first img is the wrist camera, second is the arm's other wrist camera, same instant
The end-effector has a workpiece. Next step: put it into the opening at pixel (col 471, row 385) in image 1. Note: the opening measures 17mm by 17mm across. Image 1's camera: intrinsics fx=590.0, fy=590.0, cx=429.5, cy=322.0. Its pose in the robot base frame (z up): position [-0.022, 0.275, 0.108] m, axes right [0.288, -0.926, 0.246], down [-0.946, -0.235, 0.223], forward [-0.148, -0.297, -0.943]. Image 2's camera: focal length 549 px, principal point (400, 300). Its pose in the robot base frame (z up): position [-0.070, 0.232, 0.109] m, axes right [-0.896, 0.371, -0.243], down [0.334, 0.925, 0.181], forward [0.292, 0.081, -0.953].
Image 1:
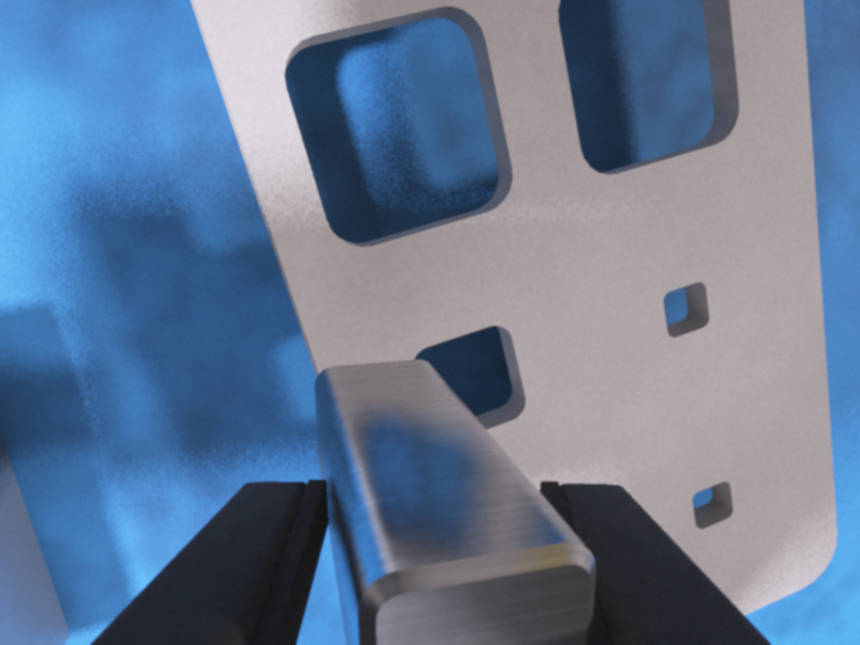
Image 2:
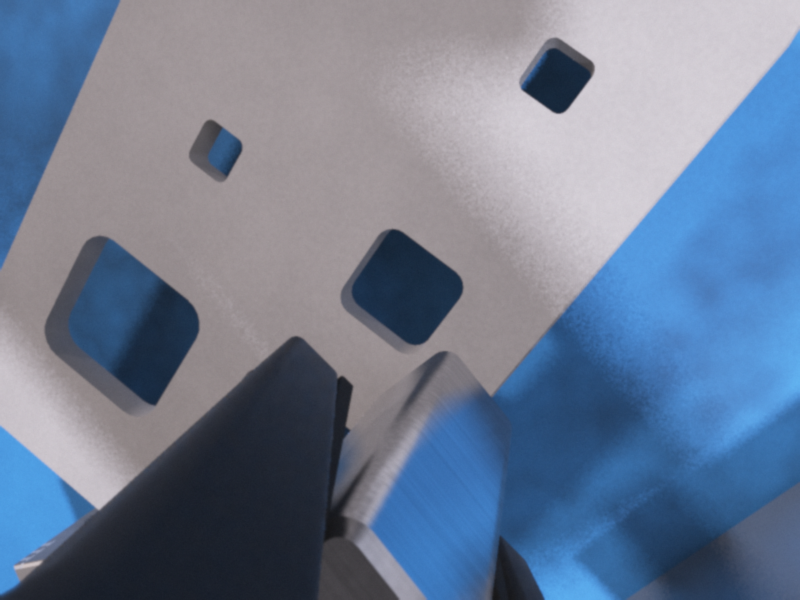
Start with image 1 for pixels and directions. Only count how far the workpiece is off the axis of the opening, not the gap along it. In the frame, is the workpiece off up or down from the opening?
up

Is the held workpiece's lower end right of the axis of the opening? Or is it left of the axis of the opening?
left

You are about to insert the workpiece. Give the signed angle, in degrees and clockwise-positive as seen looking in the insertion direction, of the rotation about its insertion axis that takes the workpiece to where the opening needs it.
-14°
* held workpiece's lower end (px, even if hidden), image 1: (376, 417)
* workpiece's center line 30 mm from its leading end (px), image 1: (434, 553)
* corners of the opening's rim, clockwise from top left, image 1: (407, 353), (508, 320), (529, 414), (434, 448)
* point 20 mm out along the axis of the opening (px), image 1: (519, 434)
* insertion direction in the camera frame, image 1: [-0.25, -0.22, 0.94]
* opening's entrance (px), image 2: (400, 292)
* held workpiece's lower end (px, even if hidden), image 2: (441, 415)
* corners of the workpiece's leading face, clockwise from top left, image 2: (377, 404), (448, 351), (510, 427), (435, 477)
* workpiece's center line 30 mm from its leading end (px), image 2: (385, 542)
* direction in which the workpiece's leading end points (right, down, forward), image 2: [0.24, -0.18, 0.95]
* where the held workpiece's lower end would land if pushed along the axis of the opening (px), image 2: (456, 382)
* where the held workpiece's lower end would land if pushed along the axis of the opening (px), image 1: (361, 382)
